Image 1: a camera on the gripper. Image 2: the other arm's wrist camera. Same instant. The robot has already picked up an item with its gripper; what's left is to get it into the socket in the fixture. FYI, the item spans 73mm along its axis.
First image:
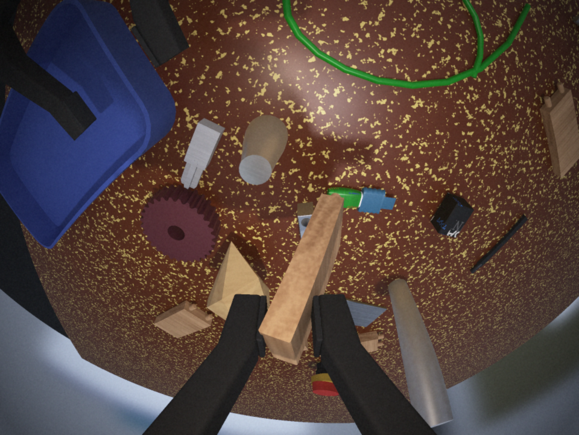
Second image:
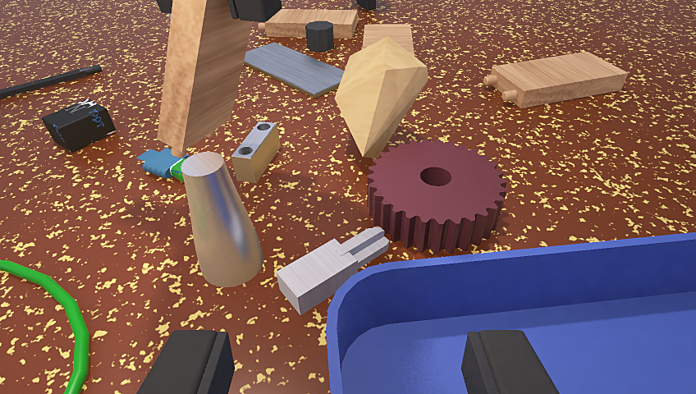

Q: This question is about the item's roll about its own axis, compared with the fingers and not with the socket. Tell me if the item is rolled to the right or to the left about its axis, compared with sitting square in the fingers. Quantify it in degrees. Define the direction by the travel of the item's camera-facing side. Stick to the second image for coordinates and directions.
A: right, 5°
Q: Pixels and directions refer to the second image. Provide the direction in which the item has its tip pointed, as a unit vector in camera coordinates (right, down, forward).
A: [-0.36, 0.73, 0.59]
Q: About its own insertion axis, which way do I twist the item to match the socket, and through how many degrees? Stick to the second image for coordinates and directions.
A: Counterclockwise, through 5 degrees.
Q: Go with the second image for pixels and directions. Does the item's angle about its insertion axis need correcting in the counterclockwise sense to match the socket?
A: Yes.
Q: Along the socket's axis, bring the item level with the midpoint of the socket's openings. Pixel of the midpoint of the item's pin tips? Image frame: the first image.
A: [333, 202]
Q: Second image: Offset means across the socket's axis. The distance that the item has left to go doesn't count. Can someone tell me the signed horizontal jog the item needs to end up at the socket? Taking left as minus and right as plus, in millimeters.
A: +25 mm
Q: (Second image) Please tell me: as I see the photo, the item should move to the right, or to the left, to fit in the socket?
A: To the right
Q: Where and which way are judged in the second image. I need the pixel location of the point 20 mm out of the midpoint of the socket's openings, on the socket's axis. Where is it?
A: [246, 97]
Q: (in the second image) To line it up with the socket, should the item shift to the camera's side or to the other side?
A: the other side
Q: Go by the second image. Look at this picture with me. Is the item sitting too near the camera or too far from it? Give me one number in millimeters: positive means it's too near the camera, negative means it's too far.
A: +9 mm
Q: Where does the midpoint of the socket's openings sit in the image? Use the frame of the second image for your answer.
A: [255, 138]
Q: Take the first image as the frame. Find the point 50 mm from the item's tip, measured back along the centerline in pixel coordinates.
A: [302, 297]
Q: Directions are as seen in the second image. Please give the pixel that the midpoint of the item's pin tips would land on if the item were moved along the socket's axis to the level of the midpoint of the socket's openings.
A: [199, 161]
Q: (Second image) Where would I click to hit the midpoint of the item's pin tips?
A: [193, 144]
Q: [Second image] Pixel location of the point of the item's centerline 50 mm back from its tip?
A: [215, 23]
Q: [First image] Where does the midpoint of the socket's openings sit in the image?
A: [308, 235]
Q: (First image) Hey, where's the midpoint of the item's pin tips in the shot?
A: [335, 211]
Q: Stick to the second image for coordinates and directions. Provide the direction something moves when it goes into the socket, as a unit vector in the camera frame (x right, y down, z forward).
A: [0.03, 0.76, 0.65]
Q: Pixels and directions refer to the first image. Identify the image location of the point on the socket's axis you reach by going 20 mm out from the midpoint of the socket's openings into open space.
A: [309, 260]
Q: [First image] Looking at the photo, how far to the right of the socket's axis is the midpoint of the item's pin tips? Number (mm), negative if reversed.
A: +16
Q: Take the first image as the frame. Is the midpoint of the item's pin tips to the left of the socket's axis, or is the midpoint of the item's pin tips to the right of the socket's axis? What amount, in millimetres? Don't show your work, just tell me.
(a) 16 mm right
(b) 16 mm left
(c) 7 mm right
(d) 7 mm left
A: a
